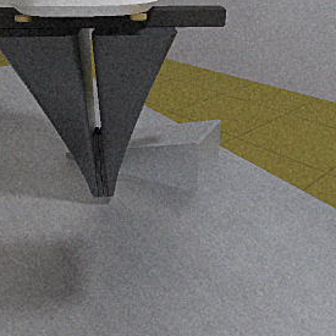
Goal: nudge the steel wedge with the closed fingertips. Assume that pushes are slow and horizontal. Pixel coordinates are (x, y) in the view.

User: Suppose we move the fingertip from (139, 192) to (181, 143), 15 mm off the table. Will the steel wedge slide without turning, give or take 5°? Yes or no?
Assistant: No
